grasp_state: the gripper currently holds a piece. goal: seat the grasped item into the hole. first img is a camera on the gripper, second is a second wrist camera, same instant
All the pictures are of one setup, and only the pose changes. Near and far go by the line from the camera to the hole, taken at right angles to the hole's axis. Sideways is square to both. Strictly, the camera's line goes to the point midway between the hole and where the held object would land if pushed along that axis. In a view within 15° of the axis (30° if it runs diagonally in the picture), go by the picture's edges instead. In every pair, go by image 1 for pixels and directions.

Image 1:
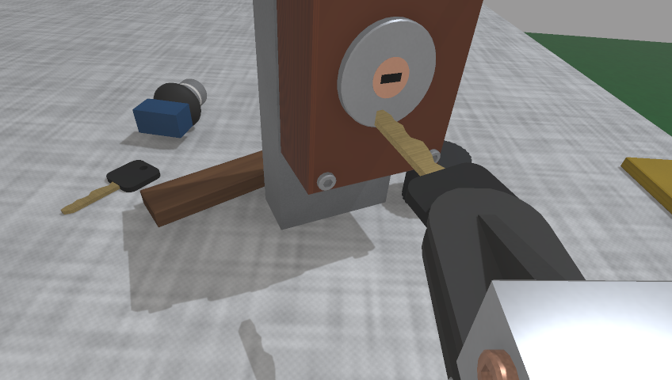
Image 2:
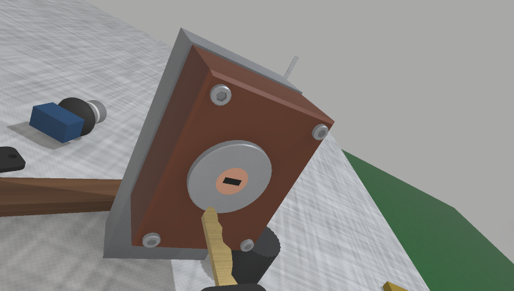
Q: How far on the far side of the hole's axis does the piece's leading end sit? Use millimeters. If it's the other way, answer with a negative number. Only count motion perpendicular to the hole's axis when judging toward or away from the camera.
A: -5.7
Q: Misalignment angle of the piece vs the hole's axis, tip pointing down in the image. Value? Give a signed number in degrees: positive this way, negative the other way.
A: -5
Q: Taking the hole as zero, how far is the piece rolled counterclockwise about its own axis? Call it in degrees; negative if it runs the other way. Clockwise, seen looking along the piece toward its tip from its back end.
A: 4
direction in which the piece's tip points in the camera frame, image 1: [-0.43, -0.66, 0.62]

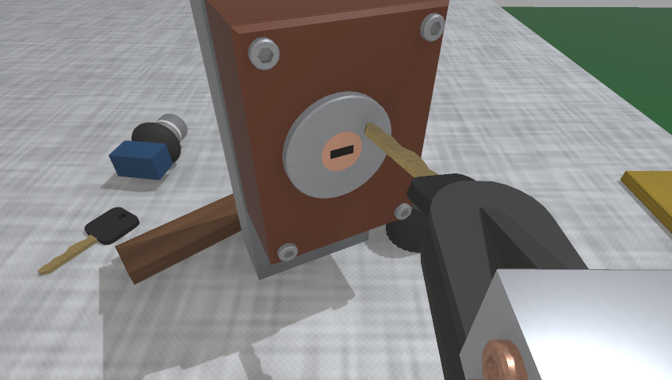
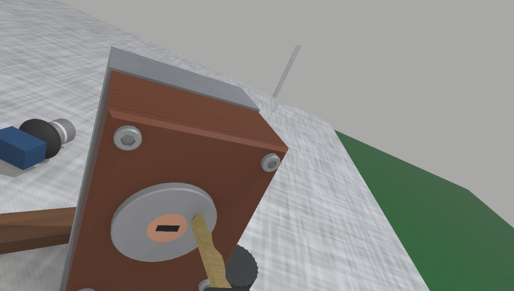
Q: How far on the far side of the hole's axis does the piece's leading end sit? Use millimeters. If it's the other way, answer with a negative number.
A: -0.1
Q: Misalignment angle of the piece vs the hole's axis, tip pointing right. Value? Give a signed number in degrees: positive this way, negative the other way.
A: -2
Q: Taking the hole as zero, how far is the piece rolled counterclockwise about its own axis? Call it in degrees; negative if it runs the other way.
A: -17
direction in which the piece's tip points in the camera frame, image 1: [-0.51, -0.58, 0.64]

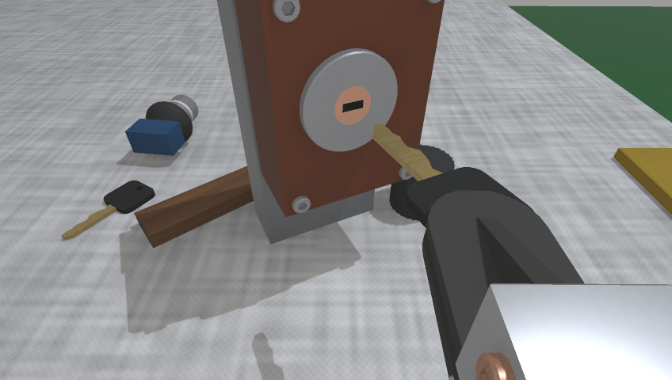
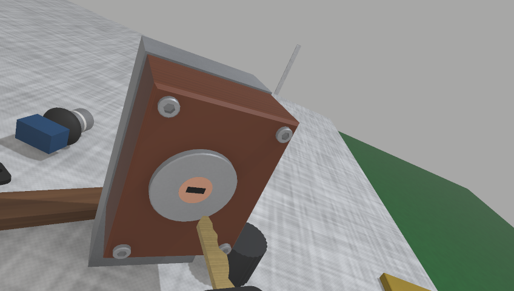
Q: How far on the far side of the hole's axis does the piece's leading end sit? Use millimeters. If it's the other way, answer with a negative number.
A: 0.0
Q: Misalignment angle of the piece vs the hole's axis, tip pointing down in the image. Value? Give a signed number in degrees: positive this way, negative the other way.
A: 0
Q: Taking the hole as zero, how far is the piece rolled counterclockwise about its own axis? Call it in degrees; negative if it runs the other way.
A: 0
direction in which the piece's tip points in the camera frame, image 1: [-0.44, -0.57, 0.69]

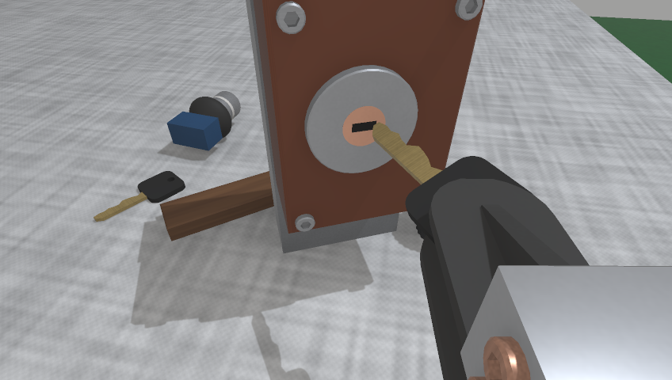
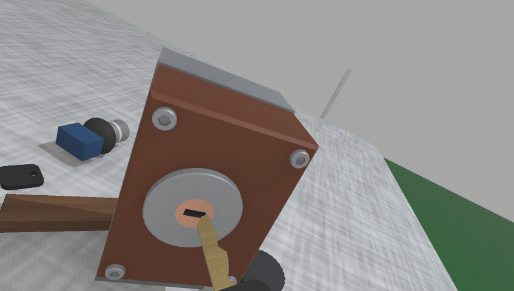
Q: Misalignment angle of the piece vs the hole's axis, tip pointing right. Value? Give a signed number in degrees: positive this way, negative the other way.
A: -9
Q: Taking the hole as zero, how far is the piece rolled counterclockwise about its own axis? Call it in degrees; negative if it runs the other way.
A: 22
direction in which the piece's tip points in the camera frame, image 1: [-0.44, -0.57, 0.69]
